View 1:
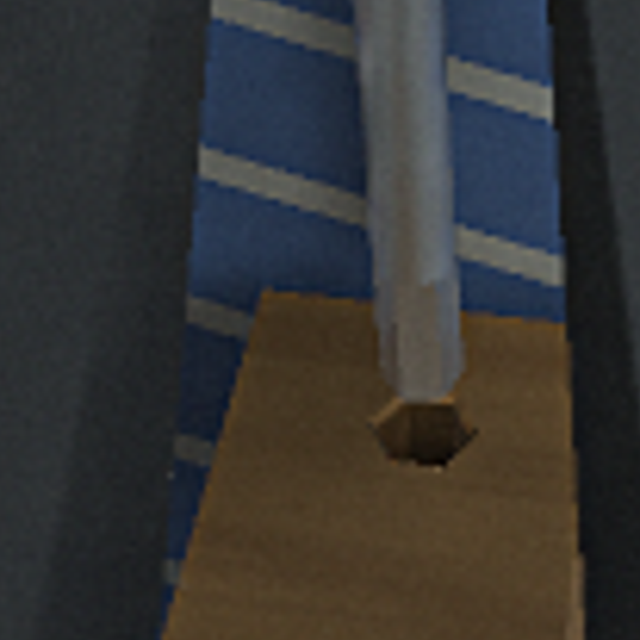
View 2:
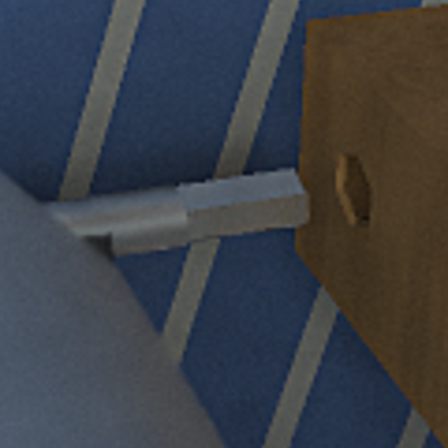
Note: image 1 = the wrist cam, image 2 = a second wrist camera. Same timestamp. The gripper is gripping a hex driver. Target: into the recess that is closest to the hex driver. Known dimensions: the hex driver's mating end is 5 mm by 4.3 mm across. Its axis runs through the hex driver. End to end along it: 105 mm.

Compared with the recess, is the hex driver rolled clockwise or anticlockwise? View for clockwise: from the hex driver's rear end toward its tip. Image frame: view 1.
anticlockwise
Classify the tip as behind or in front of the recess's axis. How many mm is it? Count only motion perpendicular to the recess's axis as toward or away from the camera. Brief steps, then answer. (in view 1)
View 1: tip at [422, 376], recess at [423, 427]
View 2: tip at [299, 196], recess at [353, 189]
Let g be the gap along the axis, d the offset away from view 1's camera, and s the offset to the right in view 1
s ≈ 0.0 mm
In view 1 it looks 3.0 mm out along the axis: 0.67 g + 0.74 d = 3.0
In view 2 it looks 4.2 mm out along the axis: 0.92 g + 0.35 d - 0.16 s = 4.2
Solving: g = 4.6 mm, d = -0.1 mm
Answer: 0.1 mm in front
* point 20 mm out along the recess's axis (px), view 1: [420, 188]
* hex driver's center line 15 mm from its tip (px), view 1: [410, 193]
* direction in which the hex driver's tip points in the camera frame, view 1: [0.05, 0.84, 0.54]
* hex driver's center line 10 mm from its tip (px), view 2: [178, 215]
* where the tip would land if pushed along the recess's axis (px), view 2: [353, 190]
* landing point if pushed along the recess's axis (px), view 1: [423, 428]
